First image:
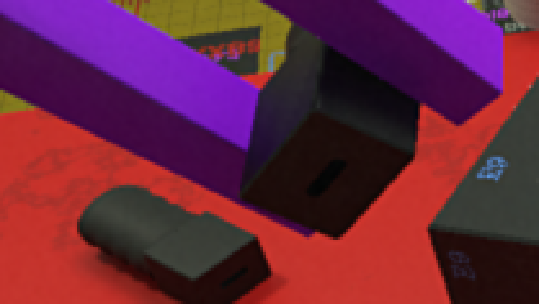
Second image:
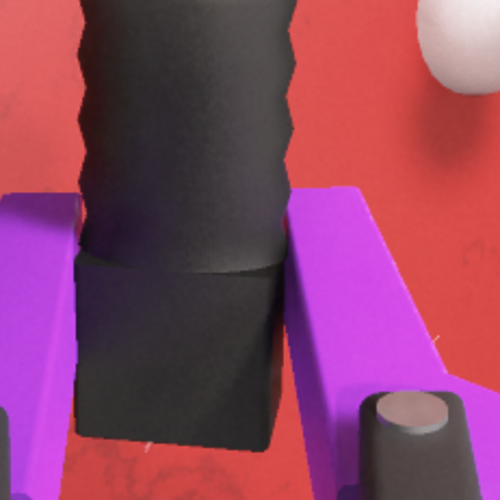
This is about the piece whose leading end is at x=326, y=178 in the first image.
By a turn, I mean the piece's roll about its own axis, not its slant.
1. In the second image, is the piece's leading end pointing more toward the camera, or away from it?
away
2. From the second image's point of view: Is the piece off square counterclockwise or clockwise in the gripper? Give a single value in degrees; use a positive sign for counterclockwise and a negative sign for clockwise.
-10
